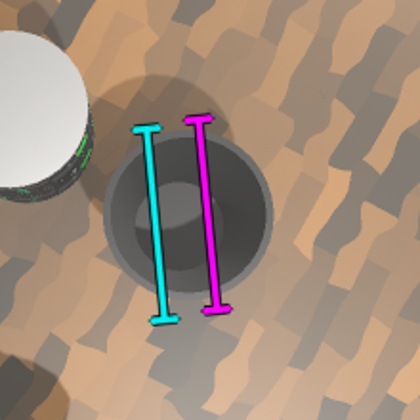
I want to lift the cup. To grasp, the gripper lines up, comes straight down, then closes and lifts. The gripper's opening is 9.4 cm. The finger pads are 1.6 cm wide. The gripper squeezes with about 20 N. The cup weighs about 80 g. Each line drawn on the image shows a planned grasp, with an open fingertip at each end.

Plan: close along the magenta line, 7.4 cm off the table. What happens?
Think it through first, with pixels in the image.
Open fingertips: [198, 119] and [217, 309]
Way in: clear.
The fingers overlap it by 3.9 cm from their tips.
Width at the pads: 7.6 cm
Once gripped, the pads press on it about 10° from head-on.
Weight: about 80 g
Center of mass: [183, 221], 1.2 cm horizontally from the middle of where it's gripped
The pads can hold that.
Answer: It's held firmly, and lifts cleanly.
